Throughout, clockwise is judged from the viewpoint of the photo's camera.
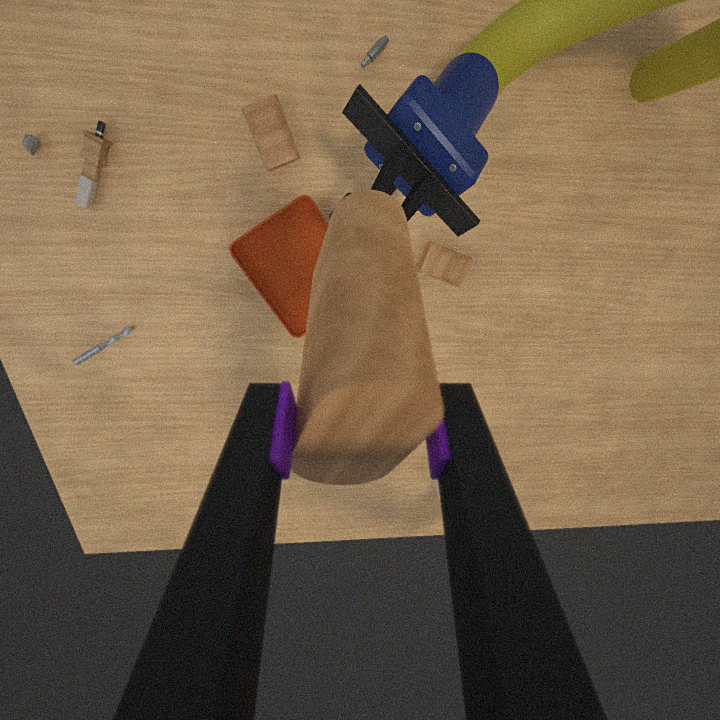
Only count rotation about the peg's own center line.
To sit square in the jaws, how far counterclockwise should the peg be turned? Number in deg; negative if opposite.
19.9
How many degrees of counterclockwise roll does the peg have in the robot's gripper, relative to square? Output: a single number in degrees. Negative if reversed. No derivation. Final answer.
-19.9
